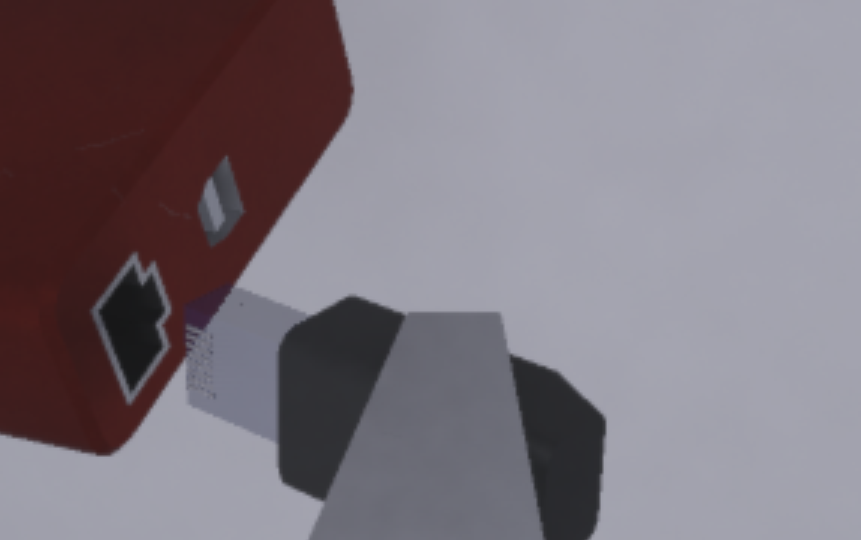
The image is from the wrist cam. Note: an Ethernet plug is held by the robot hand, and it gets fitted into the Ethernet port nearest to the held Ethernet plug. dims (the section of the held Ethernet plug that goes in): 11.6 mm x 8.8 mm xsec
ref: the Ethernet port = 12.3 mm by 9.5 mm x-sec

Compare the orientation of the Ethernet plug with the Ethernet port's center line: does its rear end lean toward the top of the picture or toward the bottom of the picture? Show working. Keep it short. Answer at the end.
Leading end at (205, 343)
30 mm back along its center line: (436, 437)
If it were straight, that would be at (469, 393)
The difference has a component of 49.4 px toward the bottom of the picture
At about 10.25 px/mm, that's 49.4 / 10.25 = 4.8 mm
Its rear end leans asin(4.8 / 30) = 9° that way, so its leading end points toward the top of the picture
Answer: Down
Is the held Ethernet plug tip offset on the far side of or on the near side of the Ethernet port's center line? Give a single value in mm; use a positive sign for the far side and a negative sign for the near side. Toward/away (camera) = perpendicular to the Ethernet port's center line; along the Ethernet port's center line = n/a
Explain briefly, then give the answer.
Leading end at (205, 343), Ethernet port at (131, 329)
Gap along the axis ≈ 7.6 mm
Pushed straight in, it lands at (143, 331)
Its miss has a component of 12.1 px to the far side
Scale that way ≈ 5.02 px/mm
Offset = 12.1 / 5.02 = 2.4 mm
Answer: 2.4
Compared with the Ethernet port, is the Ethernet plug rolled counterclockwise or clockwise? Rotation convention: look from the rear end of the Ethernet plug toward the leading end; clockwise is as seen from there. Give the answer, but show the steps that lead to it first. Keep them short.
Across its leading end, its midline runs from (204, 293) to (207, 391)
Matched to the Ethernet port, that would run from (191, 303) to (219, 381)
So it's rolled about 19° clockwise
Answer: Clockwise
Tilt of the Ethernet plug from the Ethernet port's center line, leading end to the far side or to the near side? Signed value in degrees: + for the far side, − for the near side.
9
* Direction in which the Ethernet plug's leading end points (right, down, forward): [-0.83, -0.28, 0.48]
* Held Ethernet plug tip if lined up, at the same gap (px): (194, 341)
